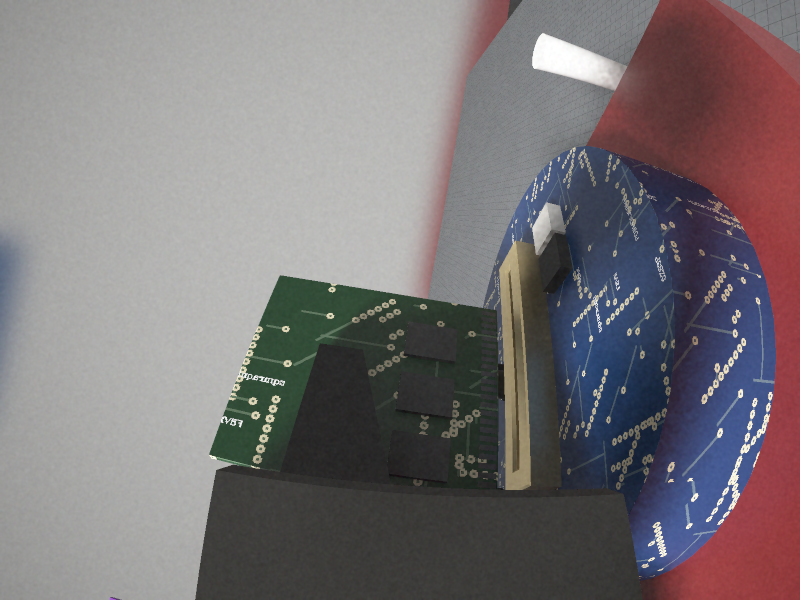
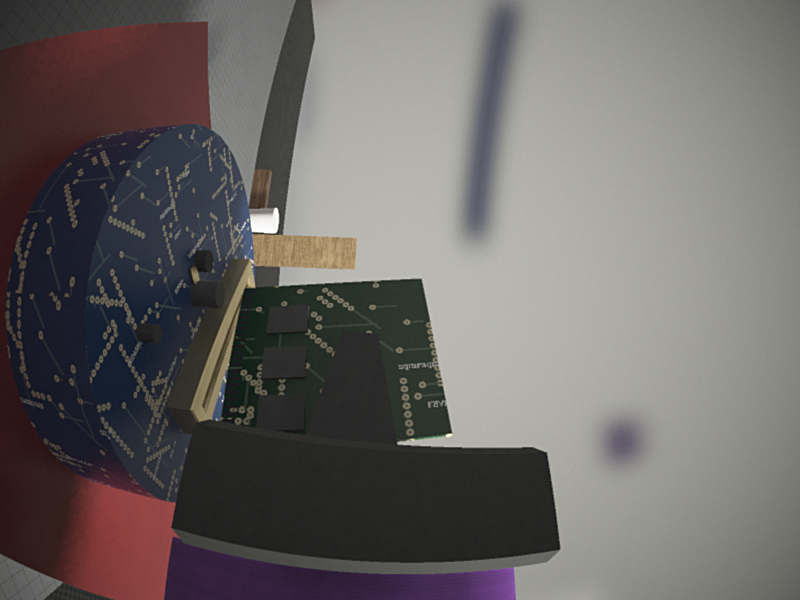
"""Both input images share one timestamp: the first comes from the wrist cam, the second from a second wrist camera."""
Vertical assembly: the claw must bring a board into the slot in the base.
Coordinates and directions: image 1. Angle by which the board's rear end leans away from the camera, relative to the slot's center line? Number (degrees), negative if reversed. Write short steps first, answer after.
If it were straight, the board would be seen about 71° from end-on
It's seen about 76° from end-on
Its rear end leans 76 - 71 = 5° away from the camera, so its leading end points towards the camera
So: 5
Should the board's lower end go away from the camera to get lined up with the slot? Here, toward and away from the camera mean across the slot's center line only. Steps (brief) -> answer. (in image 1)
Image 1: leading end at (497, 397), slot at (512, 358)
Image 2: leading end at (230, 357), slot at (228, 335)
Let g be the gap along the axis, d the offset away from image 1's camera, and s the offset downward in image 1
s ≈ 8.9 mm
In image 1 it looks 2.0 mm out along the axis: 0.94 g + 0.35 d - 0.02 s = 2.0
In image 2 it looks 6.0 mm across the axis (down is positive): -0.94 d + 0.35 s = 6.0
Solving: g = 3.5 mm, d = -3.1 mm
So: yes
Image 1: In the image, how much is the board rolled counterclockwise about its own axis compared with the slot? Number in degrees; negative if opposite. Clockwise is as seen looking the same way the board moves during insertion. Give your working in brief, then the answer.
Across its leading end, its midline runs from (496, 504) to (496, 314)
Matched to the slot, that would run from (490, 508) to (500, 304)
So it's rolled about 9° counterclockwise
So: 9
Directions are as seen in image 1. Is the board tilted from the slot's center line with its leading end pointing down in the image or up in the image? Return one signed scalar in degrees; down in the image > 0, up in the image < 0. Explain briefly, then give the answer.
Leading end at (497, 397)
50 mm back along its center line: (269, 359)
If it were straight, that would be at (263, 363)
The difference has a component of 3.7 px up in the image
At about 4.7 px/mm, that's 3.7 / 4.7 = 0.8 mm
Its rear end leans asin(0.8 / 50) = 1° that way, so its leading end points down in the image
So: 1
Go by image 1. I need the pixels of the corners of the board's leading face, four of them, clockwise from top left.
(497, 311), (497, 503), (495, 505), (495, 316)
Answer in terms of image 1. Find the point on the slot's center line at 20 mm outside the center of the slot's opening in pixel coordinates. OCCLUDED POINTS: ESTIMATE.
(426, 346)
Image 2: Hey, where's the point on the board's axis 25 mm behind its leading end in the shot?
(320, 354)
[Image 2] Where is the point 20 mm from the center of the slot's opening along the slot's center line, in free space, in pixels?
(294, 339)
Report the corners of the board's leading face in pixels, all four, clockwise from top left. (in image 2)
(243, 289), (244, 292), (220, 444), (217, 442)
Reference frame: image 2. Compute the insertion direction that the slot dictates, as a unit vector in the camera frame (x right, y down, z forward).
[-0.99, -0.04, -0.13]
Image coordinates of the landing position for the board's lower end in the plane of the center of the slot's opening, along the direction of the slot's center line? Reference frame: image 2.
(219, 356)
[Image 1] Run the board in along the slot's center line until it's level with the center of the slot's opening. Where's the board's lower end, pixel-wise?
(512, 398)
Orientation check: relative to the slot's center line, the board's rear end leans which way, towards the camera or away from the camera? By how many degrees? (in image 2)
1 degree towards
